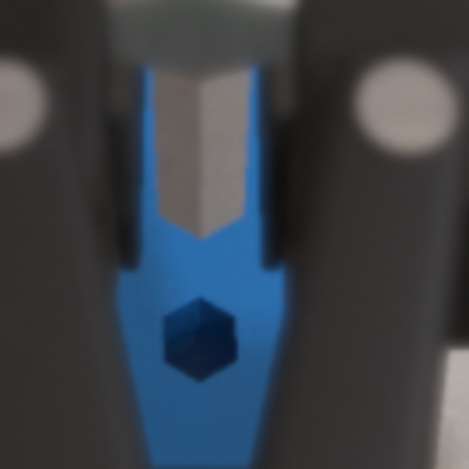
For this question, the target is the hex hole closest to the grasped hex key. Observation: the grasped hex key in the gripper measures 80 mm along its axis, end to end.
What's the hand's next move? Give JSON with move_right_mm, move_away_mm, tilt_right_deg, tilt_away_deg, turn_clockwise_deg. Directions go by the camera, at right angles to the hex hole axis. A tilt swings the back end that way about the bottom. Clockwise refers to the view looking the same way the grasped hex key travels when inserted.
{"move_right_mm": -0.1, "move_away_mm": -0.1, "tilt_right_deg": 0, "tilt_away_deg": 0, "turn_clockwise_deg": 0}
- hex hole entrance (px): [199, 338]
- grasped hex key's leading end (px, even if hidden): [200, 194]
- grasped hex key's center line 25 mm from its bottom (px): [200, 45]
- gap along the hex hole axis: 33 mm
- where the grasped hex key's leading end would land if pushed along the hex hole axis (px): [200, 338]
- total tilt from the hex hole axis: 0 deg
